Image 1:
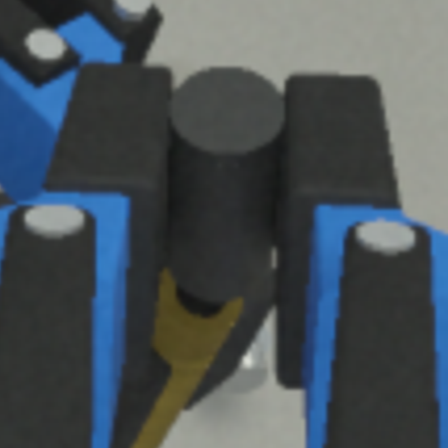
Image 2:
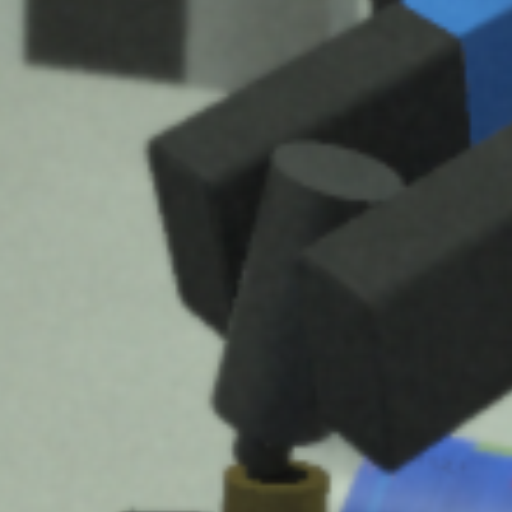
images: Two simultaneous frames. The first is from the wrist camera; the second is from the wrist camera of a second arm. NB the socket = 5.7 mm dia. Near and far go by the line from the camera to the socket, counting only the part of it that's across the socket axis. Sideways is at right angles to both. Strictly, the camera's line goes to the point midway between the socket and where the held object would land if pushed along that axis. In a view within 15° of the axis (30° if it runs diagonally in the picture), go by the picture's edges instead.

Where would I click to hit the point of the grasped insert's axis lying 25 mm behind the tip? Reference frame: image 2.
(329, 203)

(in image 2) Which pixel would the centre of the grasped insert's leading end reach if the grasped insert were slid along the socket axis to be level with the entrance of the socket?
(259, 471)

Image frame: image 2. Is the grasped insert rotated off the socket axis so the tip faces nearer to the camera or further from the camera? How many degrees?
Further, 12.7 degrees

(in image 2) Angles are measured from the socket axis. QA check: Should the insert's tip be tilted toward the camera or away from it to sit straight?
The tip should be tilted 12.7° toward the camera.

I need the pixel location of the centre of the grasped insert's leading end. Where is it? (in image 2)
(259, 458)

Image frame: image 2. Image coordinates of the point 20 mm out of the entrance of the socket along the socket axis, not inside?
(285, 250)

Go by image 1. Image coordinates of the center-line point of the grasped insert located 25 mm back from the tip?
(226, 129)

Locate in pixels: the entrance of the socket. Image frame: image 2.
(276, 474)

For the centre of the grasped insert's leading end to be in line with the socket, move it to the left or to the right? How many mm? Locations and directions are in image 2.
Right, 2 mm

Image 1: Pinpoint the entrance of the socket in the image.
(200, 294)

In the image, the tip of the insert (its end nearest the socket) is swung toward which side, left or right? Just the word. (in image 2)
left

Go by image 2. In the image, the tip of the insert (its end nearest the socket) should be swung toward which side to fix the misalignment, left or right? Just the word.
right

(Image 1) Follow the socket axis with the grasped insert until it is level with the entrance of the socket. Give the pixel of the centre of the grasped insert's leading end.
(213, 291)

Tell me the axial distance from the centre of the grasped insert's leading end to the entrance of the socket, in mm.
1 mm

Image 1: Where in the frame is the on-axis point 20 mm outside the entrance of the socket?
(265, 180)

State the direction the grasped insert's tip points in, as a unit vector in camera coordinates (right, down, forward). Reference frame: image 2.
[-0.25, 0.87, 0.43]

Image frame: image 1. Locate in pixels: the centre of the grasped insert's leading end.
(217, 285)

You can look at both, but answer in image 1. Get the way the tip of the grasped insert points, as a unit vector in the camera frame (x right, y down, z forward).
[-0.07, 0.74, 0.67]

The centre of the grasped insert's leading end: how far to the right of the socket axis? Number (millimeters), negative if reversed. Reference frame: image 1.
1

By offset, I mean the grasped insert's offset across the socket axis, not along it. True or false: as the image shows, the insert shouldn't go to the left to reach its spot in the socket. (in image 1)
False
